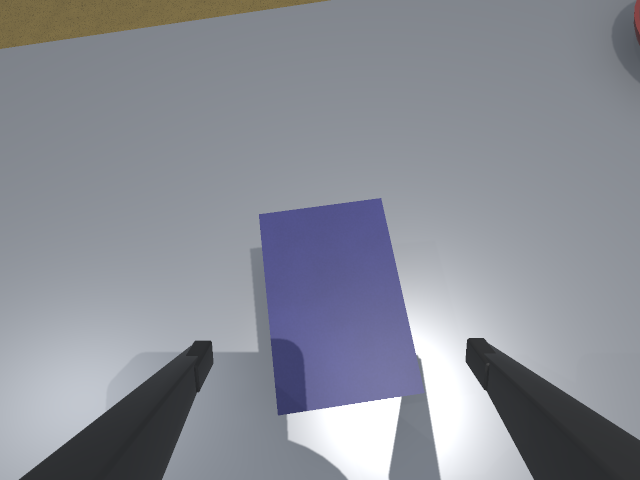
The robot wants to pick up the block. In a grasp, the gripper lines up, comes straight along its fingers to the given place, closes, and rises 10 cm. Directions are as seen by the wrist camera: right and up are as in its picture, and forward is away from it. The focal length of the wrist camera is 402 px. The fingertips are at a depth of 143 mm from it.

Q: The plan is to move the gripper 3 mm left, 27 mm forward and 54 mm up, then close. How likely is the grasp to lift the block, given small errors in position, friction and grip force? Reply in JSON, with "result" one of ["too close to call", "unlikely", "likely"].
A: {"result": "too close to call"}

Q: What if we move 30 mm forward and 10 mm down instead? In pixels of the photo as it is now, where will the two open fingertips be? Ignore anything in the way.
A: (231, 356) and (440, 354)
